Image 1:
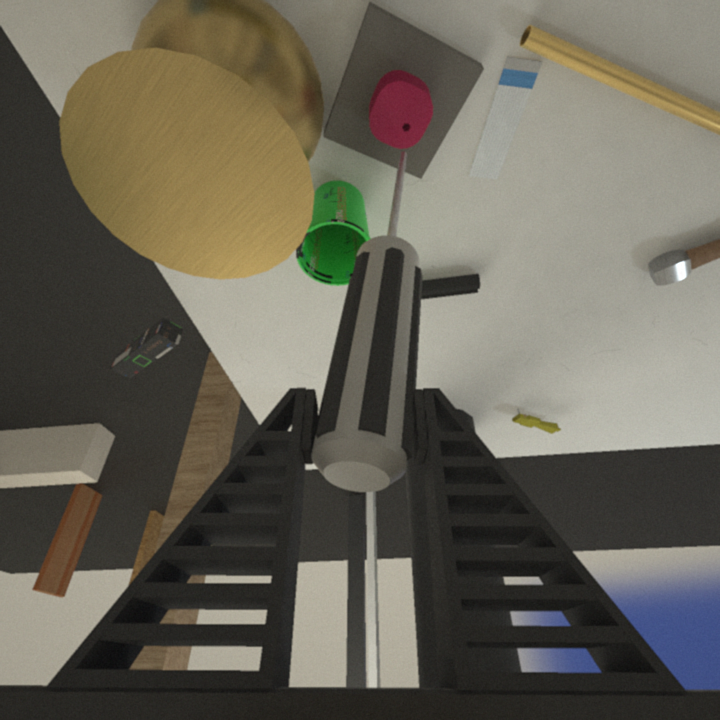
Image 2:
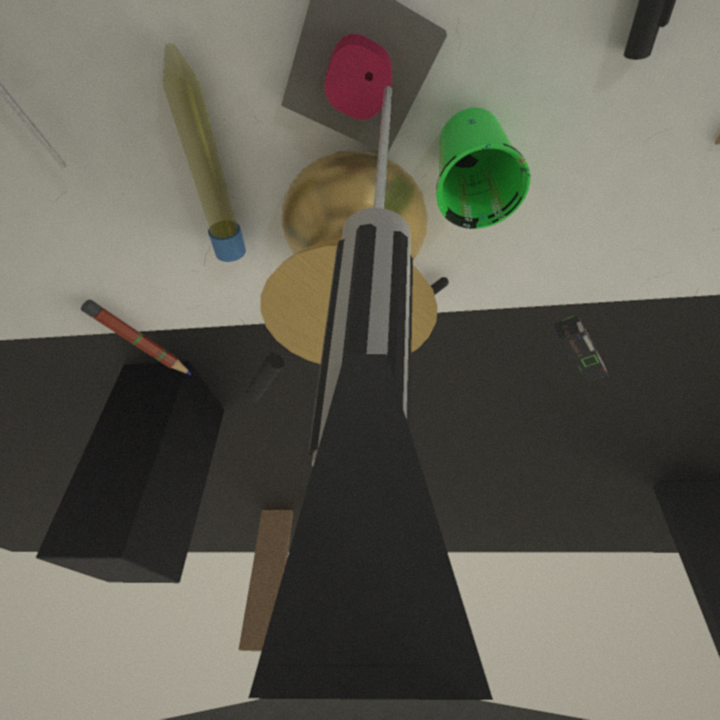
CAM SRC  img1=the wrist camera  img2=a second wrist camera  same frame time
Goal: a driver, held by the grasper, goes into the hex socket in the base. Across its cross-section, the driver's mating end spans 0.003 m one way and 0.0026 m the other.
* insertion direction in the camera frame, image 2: [0.03, -0.79, 0.61]
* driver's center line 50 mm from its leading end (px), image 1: (394, 219)
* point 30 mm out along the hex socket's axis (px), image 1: (412, 164)
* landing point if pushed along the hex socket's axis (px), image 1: (402, 145)
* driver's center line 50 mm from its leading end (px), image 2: (380, 178)
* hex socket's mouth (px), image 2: (368, 77)

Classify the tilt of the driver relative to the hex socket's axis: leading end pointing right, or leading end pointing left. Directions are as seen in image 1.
right

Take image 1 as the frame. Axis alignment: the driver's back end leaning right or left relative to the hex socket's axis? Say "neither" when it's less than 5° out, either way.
left
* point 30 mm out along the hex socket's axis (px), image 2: (367, 112)

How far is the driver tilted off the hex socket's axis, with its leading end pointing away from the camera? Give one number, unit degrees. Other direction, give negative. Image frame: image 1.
4

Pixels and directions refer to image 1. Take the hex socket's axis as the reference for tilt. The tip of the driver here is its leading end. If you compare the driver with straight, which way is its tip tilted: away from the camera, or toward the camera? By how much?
Away from the camera, 4 degrees
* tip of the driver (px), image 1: (403, 154)
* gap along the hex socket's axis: 8.1 mm
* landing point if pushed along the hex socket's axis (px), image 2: (387, 81)
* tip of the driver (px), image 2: (387, 89)

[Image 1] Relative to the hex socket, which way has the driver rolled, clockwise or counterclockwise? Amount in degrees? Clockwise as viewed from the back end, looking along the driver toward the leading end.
Hard to tell from this view: somewhere between 16° clockwise and 14° counterclockwise. A closer look or another angle would help.
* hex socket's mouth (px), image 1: (406, 127)

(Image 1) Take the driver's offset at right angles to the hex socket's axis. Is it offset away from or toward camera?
Away

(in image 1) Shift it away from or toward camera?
Toward

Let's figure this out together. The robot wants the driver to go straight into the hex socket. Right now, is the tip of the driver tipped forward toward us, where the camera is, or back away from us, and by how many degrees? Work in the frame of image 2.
Forward toward us, 8 degrees.

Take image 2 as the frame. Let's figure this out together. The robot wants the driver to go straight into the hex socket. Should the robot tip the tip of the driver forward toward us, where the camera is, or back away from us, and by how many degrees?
Back away from us, 8 degrees.
